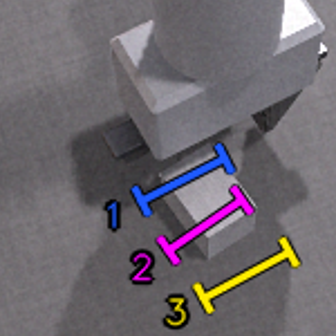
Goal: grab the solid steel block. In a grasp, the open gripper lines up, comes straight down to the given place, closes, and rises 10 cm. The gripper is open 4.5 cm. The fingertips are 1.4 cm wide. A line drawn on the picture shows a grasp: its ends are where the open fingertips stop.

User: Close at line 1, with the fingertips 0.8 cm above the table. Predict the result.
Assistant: It's held firmly, and lifts cleanly.
